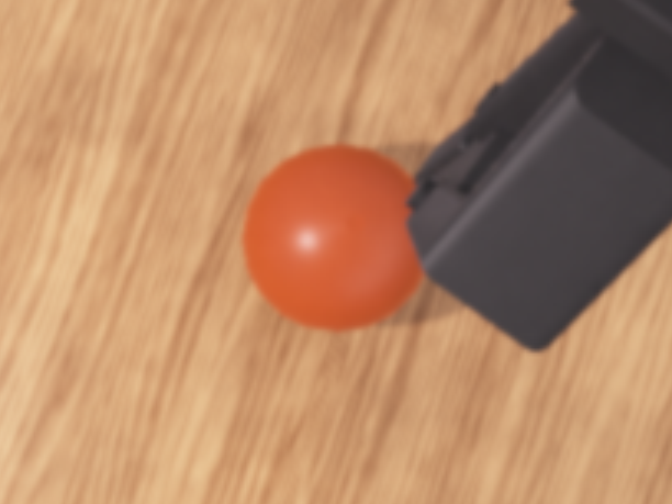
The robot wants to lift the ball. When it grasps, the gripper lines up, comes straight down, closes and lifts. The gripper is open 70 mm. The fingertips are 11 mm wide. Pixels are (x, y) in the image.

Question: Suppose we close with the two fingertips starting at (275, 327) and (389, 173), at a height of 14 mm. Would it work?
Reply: Yes
